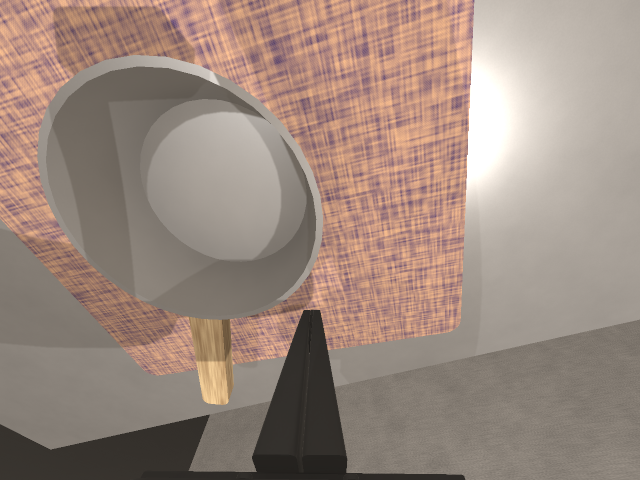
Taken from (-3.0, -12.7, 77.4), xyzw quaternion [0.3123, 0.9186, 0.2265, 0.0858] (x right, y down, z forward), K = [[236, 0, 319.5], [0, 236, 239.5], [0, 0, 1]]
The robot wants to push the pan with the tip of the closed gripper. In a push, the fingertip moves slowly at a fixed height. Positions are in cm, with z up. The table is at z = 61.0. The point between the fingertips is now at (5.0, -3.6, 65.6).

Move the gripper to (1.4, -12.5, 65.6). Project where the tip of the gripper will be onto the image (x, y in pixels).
(257, 178)

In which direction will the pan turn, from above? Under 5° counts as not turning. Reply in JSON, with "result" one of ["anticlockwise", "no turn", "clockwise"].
{"result": "anticlockwise"}

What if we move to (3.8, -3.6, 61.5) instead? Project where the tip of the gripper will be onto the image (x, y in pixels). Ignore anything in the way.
(325, 270)

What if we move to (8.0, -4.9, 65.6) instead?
(267, 323)

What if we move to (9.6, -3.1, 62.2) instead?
(276, 312)

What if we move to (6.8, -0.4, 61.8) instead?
(320, 313)

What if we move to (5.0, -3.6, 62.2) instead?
(314, 283)

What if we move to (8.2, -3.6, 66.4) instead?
(274, 344)

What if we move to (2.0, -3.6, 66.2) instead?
(348, 300)
